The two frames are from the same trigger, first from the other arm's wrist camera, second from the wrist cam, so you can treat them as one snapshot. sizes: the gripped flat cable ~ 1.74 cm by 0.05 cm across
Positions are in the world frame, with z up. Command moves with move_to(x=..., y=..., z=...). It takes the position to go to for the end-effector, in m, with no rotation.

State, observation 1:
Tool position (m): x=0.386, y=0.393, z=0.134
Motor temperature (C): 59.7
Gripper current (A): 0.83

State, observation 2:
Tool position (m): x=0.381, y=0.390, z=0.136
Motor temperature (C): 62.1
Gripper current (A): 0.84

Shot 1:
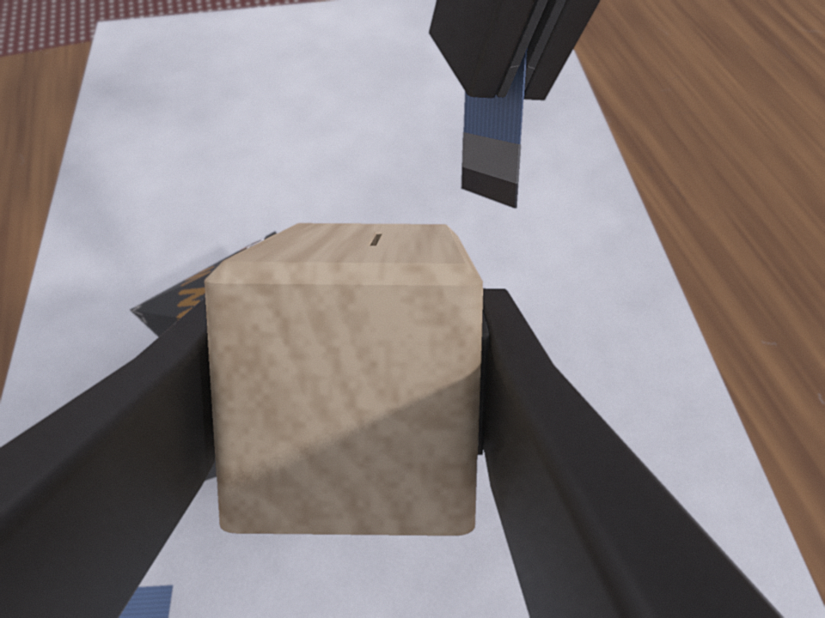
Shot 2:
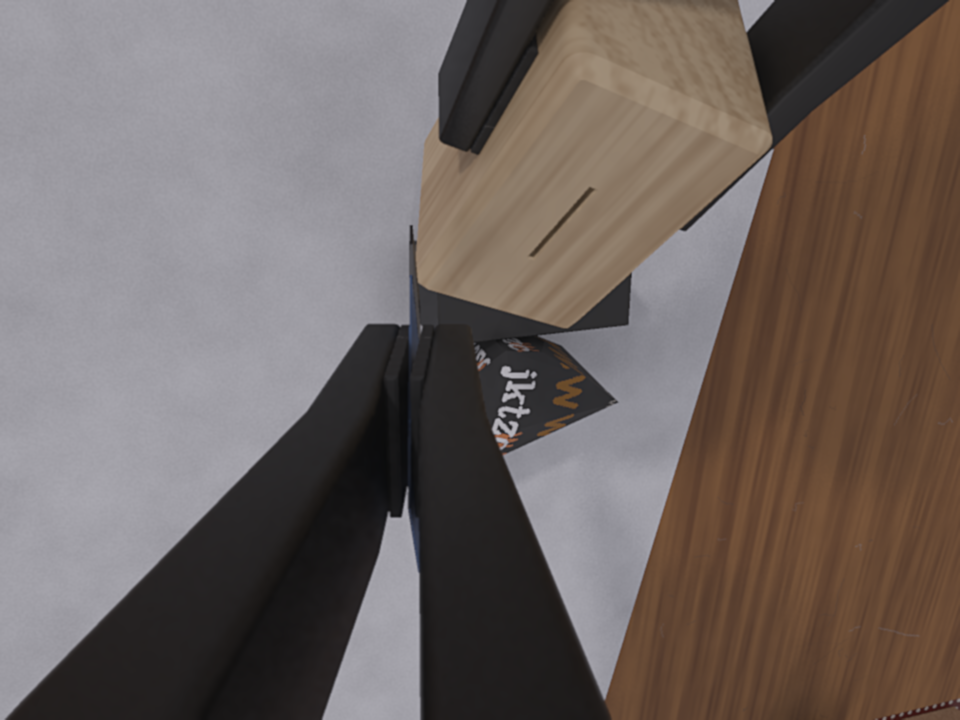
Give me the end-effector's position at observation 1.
x=0.386, y=0.393, z=0.134
